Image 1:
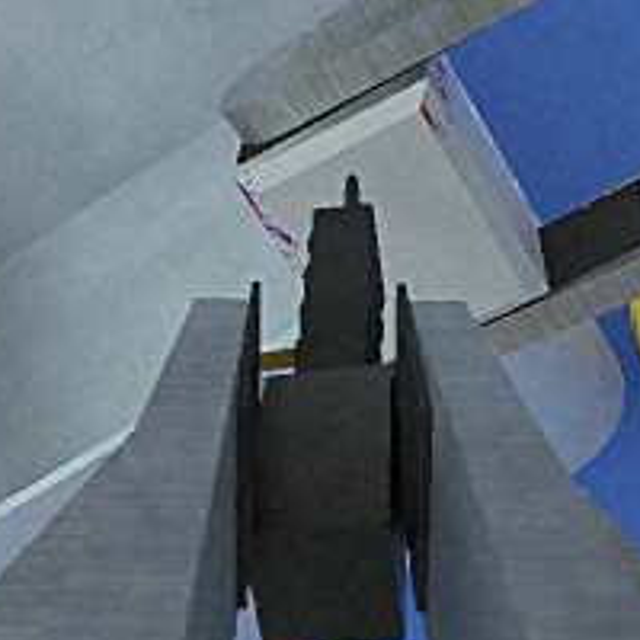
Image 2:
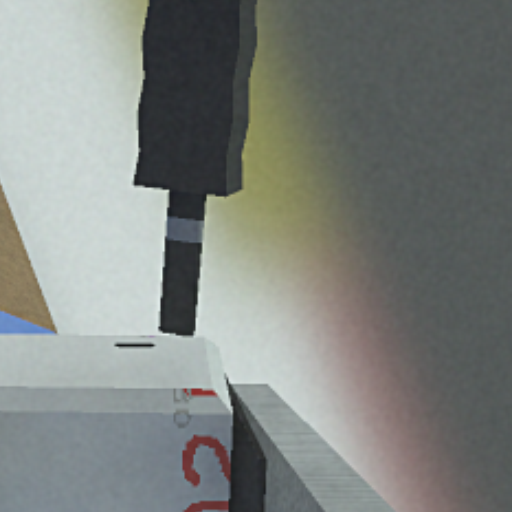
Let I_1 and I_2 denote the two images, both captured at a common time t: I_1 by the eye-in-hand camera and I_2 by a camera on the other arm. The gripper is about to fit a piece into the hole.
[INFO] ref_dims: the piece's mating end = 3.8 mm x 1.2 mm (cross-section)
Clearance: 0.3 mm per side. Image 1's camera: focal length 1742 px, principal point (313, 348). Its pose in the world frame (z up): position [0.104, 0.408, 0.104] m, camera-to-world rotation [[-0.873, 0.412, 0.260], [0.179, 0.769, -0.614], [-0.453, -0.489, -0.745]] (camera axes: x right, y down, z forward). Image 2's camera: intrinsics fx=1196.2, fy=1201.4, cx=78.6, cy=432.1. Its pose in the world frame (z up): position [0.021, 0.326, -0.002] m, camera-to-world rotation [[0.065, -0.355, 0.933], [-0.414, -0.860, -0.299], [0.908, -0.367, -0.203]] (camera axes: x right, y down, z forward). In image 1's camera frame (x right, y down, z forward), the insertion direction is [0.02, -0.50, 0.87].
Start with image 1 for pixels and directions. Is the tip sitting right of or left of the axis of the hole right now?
right
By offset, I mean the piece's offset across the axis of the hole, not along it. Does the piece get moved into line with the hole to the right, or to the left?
left
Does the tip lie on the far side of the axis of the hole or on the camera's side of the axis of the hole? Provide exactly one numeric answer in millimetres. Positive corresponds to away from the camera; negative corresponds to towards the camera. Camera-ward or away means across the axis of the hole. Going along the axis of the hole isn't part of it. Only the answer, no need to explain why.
-6
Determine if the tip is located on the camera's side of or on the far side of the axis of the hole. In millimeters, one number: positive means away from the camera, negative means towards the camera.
-6
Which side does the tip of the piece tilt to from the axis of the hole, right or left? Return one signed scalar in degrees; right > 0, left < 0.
1
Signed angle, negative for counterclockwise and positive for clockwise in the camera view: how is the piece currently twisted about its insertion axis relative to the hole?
22°
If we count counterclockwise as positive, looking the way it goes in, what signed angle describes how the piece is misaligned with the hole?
-22°
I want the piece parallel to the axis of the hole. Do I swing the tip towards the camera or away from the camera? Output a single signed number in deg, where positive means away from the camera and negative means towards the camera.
-3
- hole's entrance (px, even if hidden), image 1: (329, 237)
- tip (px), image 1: (353, 192)
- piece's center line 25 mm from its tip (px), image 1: (345, 306)
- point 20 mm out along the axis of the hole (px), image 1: (325, 337)
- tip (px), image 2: (176, 333)
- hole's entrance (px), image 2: (134, 345)
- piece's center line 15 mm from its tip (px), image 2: (188, 183)
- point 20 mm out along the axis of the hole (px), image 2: (137, 153)
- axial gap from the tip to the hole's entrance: 3 mm
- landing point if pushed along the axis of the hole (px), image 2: (175, 360)
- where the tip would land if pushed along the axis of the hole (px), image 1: (353, 180)
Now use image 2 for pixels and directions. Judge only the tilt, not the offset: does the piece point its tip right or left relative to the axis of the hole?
left
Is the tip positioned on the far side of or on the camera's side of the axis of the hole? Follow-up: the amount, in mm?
5 mm to the camera's side
